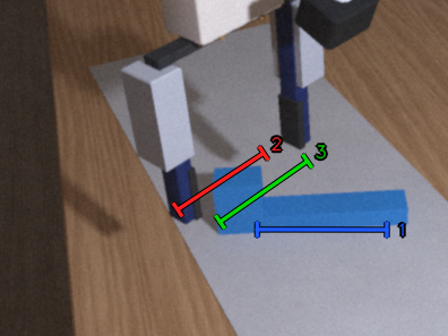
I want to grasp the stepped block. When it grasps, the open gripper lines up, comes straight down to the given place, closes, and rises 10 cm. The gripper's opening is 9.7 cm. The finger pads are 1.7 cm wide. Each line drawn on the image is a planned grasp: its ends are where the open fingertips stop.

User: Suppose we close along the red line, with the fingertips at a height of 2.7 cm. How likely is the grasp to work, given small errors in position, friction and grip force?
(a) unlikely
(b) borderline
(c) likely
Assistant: a
